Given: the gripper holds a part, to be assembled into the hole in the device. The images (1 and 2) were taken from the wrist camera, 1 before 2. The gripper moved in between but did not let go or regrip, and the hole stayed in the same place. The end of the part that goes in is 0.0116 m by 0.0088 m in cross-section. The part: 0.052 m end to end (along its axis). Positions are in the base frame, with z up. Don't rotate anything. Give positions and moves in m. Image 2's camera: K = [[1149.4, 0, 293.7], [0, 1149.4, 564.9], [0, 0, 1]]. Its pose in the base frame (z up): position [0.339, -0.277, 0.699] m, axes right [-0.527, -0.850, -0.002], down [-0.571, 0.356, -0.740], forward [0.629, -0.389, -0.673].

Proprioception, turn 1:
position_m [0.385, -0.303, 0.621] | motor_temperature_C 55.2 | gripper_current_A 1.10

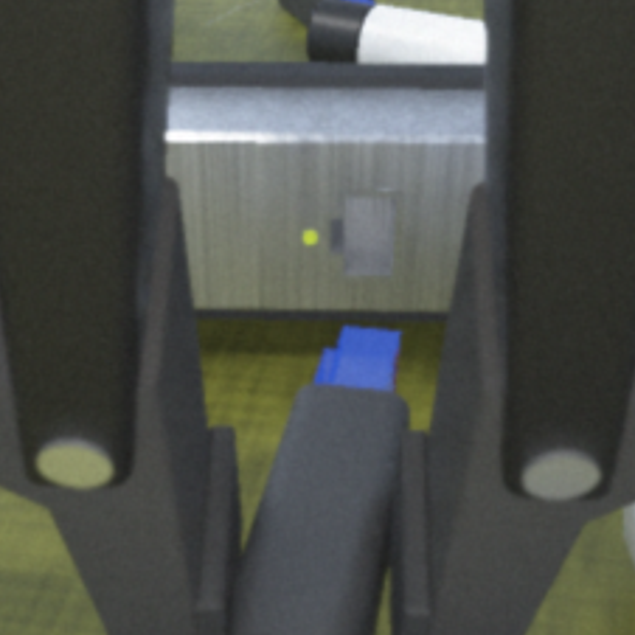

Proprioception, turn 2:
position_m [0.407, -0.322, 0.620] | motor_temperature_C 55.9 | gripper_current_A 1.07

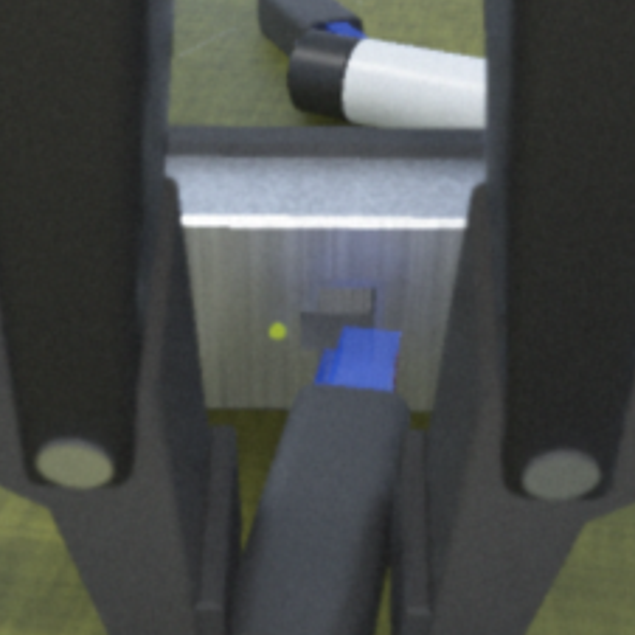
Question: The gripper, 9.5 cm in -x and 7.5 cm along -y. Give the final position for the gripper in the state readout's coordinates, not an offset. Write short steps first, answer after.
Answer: Now at [0.407, -0.322, 0.620]
Move by [-0.095, -0.075, 0.000]
x: 0.407 - 0.095 = 0.312
y: -0.322 - 0.075 = -0.397
z: 0.620 + 0.000 = 0.620
Final answer: [0.312, -0.397, 0.620]
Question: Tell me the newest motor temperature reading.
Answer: 55.9 C
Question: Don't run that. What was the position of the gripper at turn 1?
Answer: [0.385, -0.303, 0.621]
